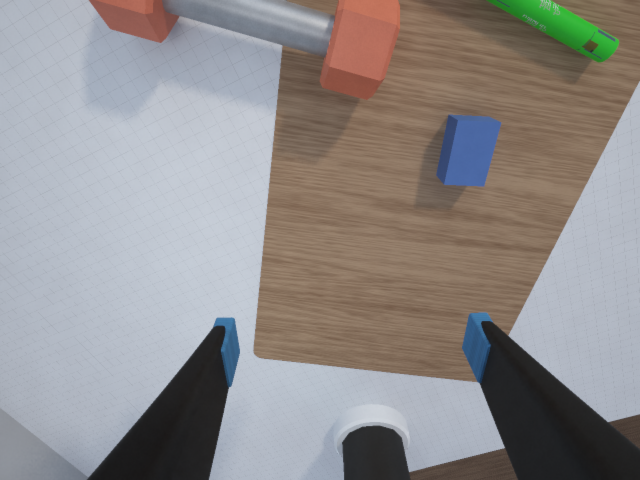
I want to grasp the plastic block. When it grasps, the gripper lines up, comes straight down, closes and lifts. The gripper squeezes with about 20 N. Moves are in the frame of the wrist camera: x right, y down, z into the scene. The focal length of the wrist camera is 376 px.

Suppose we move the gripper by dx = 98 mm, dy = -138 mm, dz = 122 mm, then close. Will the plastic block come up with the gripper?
No

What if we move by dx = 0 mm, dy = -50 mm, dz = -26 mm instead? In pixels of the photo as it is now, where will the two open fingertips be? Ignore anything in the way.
(220, 197) and (496, 192)

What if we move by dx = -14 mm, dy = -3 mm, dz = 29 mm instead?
(220, 312) and (409, 308)

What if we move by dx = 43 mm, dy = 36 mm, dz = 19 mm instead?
(347, 406) and (548, 403)

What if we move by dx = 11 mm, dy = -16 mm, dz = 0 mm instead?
(267, 293) and (494, 289)
